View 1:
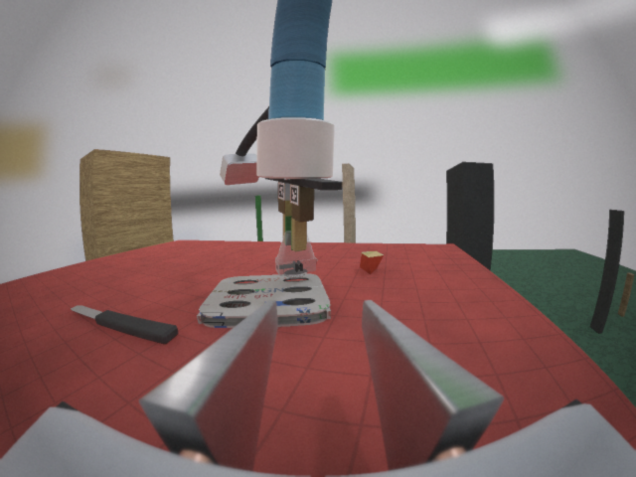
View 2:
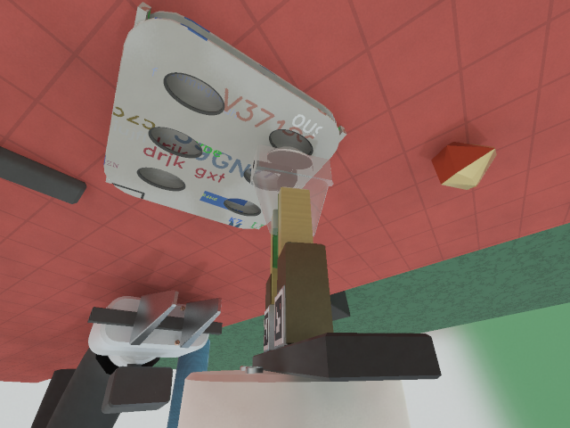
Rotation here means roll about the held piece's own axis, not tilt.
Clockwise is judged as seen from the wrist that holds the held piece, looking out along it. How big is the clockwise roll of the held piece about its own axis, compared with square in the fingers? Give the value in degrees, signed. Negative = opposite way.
7
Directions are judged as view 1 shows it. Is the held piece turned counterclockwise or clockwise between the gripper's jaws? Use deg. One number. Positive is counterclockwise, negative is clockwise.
-7
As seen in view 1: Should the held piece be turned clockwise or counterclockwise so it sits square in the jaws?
counterclockwise
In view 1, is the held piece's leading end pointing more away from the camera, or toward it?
away
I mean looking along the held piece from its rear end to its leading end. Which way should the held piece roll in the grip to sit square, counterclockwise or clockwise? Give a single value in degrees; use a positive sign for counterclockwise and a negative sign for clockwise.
7
